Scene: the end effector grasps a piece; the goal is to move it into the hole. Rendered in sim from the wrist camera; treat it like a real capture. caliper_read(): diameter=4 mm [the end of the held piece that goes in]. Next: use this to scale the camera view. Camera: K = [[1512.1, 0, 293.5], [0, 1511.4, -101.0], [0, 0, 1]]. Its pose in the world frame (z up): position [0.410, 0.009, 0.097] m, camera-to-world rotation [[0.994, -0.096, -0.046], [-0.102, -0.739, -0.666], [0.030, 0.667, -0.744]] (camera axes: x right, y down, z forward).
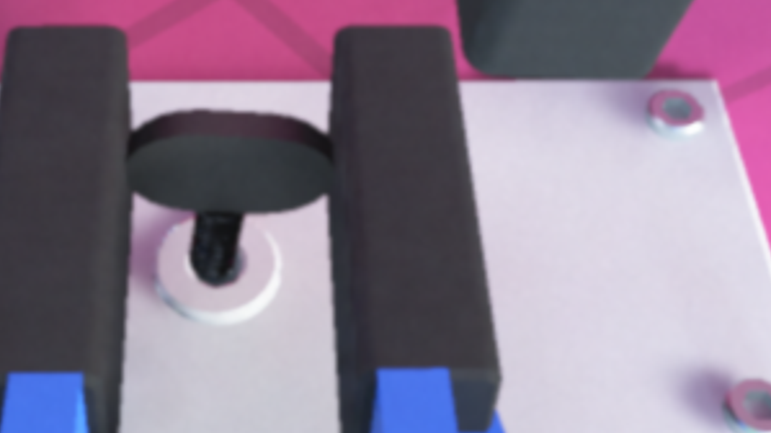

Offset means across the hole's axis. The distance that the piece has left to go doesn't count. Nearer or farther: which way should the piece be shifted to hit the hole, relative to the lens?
Farther
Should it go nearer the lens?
No
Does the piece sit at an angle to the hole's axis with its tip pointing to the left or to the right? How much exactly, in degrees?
Left, 5.5°
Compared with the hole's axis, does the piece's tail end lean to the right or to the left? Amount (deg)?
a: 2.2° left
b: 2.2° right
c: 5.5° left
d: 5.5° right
d
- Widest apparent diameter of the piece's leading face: 49 px
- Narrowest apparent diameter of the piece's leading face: 45 px
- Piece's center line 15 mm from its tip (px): [229, 163]
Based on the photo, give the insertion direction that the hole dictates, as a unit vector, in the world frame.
[-0.13, -0.99, 0.00]
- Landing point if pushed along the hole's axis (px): [212, 299]
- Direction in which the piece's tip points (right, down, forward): [-0.13, 0.65, 0.75]
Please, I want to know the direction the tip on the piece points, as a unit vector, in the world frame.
[-0.23, -0.97, -0.13]
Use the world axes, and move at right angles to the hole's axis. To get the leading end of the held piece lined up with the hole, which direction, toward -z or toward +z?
-z
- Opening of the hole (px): [217, 261]
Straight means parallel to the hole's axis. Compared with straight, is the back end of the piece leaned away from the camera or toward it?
Toward the camera
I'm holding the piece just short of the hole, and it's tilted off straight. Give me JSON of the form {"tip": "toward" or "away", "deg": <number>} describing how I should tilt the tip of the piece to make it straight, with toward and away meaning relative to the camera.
{"tip": "toward", "deg": 7.3}
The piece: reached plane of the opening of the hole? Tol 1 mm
No
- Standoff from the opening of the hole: 5.6 mm
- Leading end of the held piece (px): [211, 259]
